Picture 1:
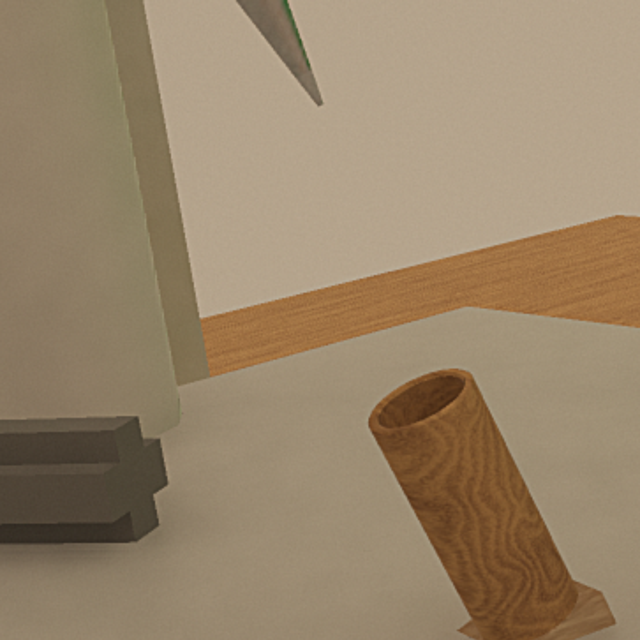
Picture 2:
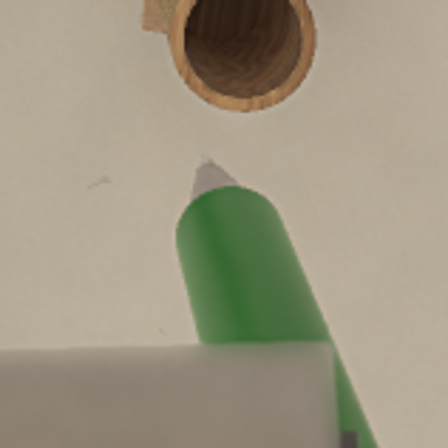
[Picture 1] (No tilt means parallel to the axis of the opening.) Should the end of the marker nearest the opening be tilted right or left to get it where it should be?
left
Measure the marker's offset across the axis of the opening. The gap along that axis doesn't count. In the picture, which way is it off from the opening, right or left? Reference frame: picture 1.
right
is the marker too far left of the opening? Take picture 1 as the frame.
no
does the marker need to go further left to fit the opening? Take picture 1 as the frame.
yes
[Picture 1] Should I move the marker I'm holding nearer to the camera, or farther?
I should move it nearer.
